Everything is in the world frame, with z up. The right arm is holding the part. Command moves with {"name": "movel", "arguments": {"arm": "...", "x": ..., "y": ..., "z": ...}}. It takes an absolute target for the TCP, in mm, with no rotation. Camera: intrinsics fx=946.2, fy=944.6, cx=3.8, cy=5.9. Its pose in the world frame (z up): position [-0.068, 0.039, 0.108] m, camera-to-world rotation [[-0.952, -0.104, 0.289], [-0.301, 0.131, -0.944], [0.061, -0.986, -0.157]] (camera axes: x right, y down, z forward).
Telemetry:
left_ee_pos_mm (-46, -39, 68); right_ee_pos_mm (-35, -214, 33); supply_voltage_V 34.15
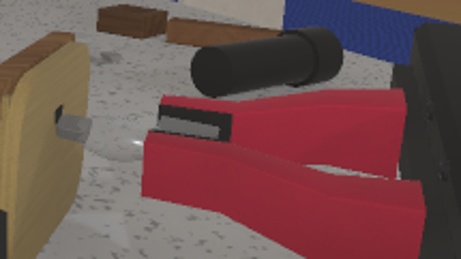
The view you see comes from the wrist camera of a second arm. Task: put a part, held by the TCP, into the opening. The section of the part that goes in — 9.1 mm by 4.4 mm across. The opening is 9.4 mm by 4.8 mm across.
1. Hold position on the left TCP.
{"name": "movel", "arguments": {"arm": "left", "x": -46, "y": -39, "z": 68}}
